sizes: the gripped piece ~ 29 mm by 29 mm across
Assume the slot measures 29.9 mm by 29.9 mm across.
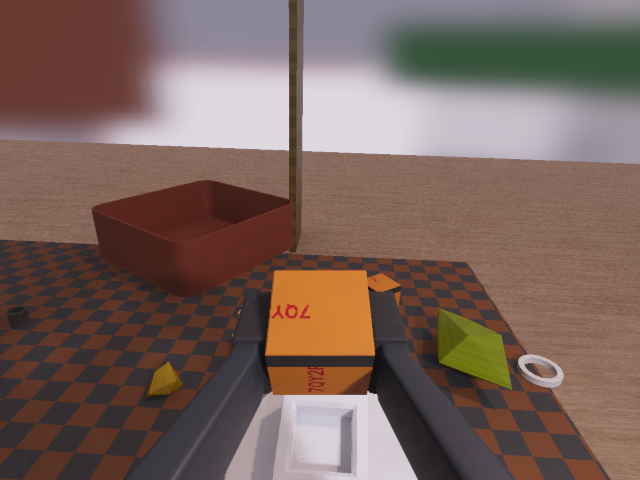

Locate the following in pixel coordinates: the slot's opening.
(322, 436)

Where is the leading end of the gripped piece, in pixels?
(320, 352)

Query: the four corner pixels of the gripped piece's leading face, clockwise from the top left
(279, 315), (360, 315), (366, 395), (273, 395)

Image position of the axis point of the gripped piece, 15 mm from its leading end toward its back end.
(320, 328)

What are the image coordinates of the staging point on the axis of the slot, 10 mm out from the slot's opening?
(322, 428)

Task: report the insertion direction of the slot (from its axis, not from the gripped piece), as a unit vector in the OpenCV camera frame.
[0.00, 0.70, 0.72]

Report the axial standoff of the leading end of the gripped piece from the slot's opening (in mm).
86.6

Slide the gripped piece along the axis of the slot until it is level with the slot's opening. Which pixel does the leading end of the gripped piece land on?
(319, 438)

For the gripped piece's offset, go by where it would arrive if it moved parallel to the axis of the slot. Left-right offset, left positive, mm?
1.3 mm

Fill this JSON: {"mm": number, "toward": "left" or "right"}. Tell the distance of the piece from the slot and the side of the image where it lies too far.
{"mm": 1.3, "toward": "left"}

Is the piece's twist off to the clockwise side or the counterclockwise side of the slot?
counterclockwise

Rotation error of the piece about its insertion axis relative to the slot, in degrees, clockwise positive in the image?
-4
